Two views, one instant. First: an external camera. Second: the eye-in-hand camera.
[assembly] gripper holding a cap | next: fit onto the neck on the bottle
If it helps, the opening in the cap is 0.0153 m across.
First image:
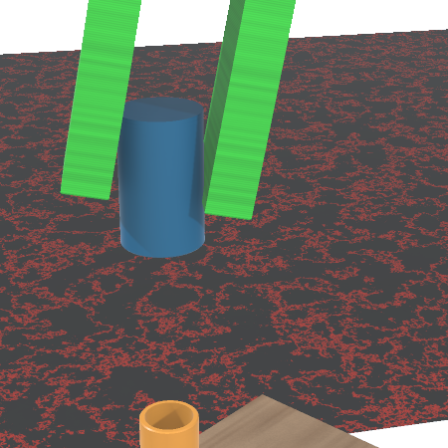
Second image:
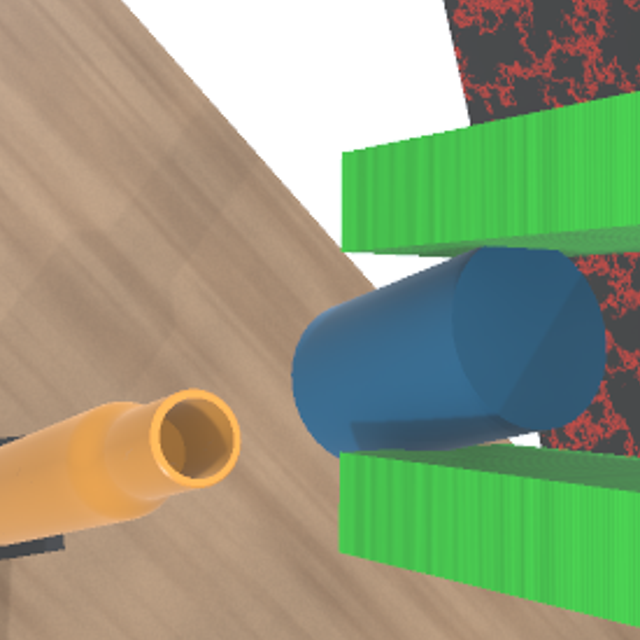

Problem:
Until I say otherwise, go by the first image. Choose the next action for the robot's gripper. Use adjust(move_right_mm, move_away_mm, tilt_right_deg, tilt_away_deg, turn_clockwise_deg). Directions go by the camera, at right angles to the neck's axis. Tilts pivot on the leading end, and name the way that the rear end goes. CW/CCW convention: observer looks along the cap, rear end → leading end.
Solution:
adjust(0.5, 0.0, 0, 0, 0)
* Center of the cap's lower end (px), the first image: [162, 241]
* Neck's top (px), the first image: [169, 415]
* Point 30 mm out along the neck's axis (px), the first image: [166, 296]
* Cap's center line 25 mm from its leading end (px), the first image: [160, 128]
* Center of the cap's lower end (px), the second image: [362, 383]
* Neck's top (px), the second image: [197, 438]
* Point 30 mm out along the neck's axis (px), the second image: [304, 405]
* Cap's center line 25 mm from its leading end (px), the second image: [503, 340]
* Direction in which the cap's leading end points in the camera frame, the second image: [-0.54, 0.19, 0.82]
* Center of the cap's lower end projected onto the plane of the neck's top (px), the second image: [197, 434]
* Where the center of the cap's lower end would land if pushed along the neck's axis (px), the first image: [167, 415]
